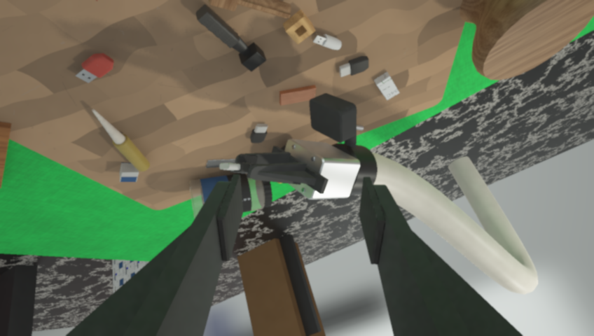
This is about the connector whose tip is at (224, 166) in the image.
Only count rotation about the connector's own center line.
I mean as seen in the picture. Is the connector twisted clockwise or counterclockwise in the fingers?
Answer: counterclockwise
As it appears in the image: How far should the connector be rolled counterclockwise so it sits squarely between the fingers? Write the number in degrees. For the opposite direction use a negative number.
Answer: -26
